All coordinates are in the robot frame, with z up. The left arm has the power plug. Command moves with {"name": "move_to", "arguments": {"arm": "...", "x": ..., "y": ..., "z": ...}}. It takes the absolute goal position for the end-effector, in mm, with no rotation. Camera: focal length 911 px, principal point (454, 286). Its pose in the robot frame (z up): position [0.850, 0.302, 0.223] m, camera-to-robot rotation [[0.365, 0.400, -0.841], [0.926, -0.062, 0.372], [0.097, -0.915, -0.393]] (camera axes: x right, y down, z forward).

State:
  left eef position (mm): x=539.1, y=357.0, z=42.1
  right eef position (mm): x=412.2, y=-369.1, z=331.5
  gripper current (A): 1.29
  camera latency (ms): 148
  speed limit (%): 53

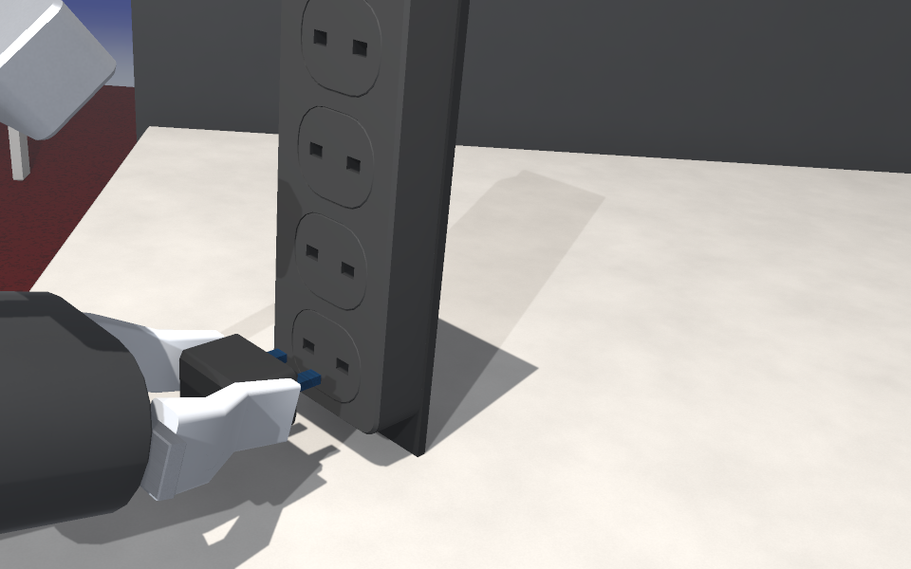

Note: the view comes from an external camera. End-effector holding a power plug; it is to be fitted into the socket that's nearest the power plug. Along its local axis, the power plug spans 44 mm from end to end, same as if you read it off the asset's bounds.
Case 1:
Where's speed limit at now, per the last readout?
53%
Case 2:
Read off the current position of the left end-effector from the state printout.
x=539.1, y=357.0, z=42.1
